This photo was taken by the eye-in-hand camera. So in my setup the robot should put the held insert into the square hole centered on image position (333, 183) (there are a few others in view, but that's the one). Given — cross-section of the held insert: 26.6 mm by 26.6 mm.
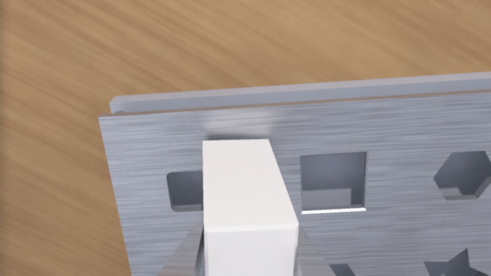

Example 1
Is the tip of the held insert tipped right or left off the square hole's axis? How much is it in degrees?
left, 6°
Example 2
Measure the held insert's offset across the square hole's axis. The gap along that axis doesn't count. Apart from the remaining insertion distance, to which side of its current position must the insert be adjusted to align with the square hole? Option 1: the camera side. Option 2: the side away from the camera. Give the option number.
2
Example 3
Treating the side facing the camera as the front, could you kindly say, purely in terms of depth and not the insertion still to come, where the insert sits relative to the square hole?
In front of it
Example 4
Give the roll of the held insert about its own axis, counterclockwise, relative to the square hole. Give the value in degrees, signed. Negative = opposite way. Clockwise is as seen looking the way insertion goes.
-5
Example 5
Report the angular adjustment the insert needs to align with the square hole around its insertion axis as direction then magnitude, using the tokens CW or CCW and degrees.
CCW 5
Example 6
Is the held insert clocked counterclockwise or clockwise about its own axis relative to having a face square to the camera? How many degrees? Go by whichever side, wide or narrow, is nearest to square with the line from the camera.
clockwise, 8°
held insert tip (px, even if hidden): (235, 168)
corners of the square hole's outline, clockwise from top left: (301, 156), (366, 153), (364, 209), (302, 212)
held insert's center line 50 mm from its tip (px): (246, 238)
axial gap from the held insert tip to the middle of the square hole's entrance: 2.7 mm
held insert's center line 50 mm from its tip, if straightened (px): (229, 239)
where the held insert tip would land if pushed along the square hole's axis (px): (235, 165)
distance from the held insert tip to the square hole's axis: 42.9 mm
